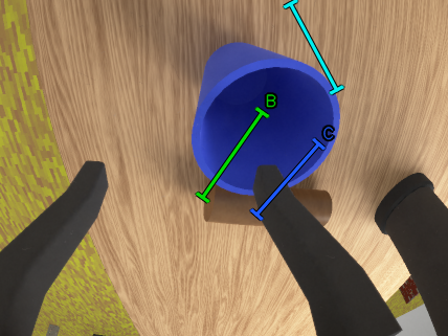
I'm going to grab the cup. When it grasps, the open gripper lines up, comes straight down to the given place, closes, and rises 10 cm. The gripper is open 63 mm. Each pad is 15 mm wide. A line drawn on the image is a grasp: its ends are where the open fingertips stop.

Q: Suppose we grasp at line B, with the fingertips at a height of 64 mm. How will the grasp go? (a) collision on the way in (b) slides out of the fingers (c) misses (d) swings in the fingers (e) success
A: e
